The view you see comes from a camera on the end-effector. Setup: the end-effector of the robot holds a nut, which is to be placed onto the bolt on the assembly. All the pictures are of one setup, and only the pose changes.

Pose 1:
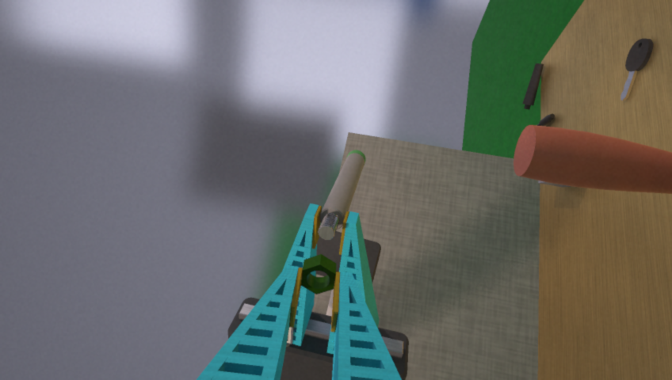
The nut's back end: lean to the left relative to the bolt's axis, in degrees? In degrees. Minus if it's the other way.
-9
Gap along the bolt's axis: 25.6 mm

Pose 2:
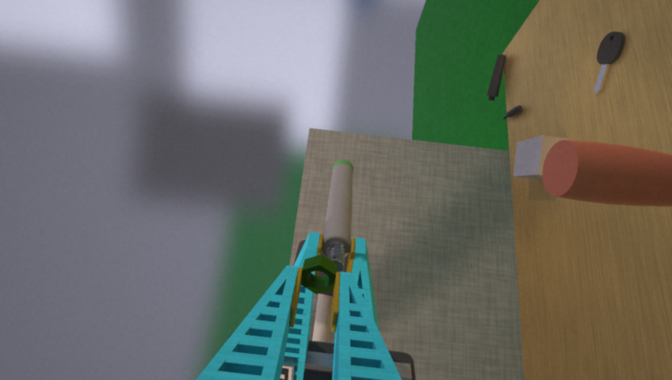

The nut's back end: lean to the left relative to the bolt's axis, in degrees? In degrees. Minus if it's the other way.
2

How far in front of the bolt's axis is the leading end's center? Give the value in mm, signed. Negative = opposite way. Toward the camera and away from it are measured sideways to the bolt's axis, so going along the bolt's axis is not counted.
0.4
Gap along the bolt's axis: 2.0 mm

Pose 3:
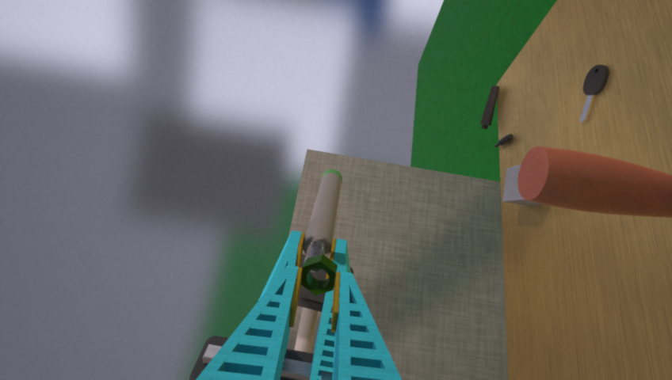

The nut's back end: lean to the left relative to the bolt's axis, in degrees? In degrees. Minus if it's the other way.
5
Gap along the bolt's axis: 2.9 mm

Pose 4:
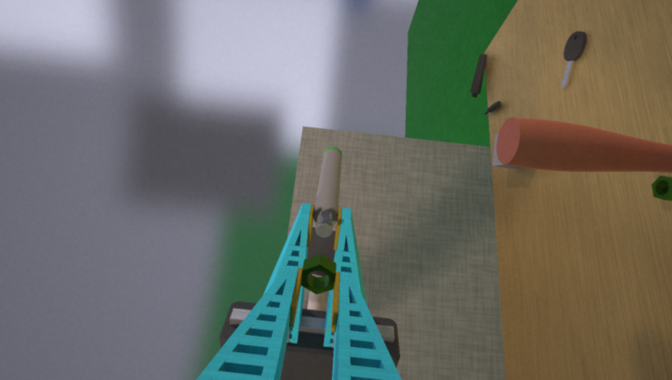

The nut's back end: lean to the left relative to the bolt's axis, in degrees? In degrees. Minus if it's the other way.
0

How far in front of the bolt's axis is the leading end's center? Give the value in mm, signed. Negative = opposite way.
1.4
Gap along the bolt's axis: 29.2 mm

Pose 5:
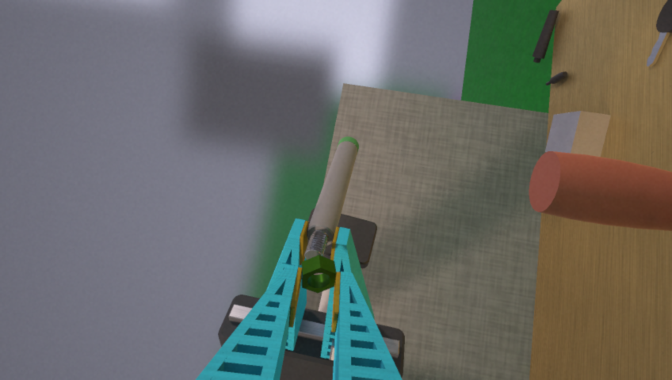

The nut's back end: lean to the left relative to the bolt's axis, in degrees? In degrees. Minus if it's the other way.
-17

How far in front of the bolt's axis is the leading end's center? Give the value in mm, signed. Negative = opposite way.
1.9
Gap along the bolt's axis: 6.3 mm

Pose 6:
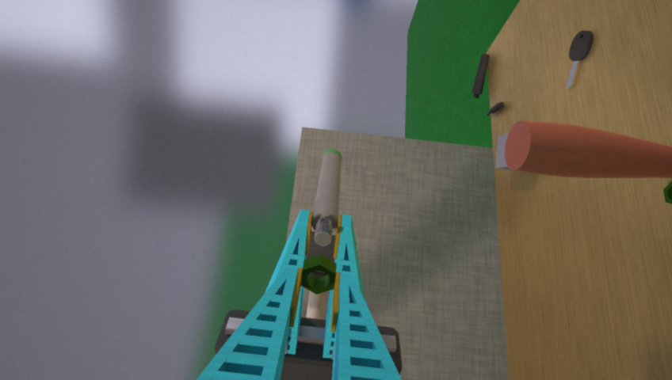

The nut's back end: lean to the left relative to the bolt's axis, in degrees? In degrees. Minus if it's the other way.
0

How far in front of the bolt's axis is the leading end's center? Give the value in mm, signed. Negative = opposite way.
0.3
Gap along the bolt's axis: 20.6 mm

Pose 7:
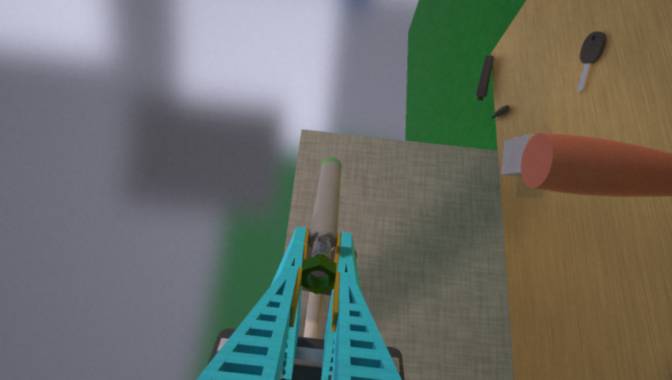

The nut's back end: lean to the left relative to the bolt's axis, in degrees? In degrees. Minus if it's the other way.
0

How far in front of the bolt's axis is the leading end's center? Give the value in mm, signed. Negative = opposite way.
0.0
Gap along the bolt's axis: 4.9 mm

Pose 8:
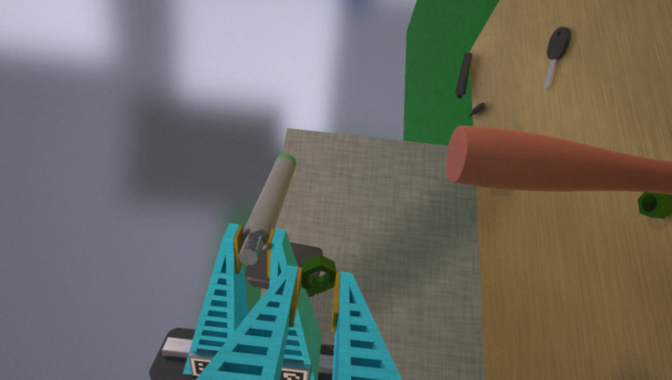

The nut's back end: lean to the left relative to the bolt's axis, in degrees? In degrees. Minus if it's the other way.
-9
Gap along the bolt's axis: 1.4 mm
